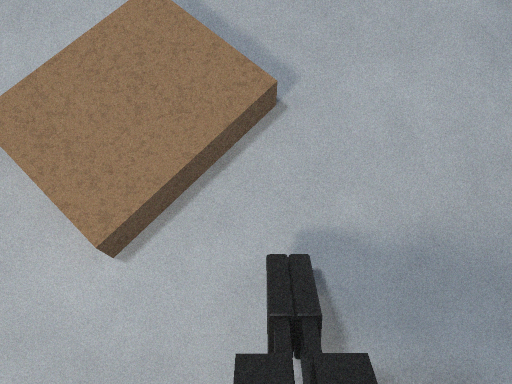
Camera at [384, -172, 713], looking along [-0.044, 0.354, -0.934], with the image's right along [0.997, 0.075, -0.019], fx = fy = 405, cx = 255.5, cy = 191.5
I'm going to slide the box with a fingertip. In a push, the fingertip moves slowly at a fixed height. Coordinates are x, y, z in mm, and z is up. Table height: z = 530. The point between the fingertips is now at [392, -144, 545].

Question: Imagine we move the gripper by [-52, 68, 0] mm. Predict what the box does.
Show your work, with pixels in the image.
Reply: The push goes from [287, 273] to [185, 121].
In the image, it goes mostly up.
The center of mass is at [133, 110]. Projected to the push's height, it's at [130, 105].
The push's line passes right of the center of mass.
Pushing up, right of the center of mass, turns it counterclockwise.
Answer: It slides, and turns counterclockwise by about 10° (seen from above).
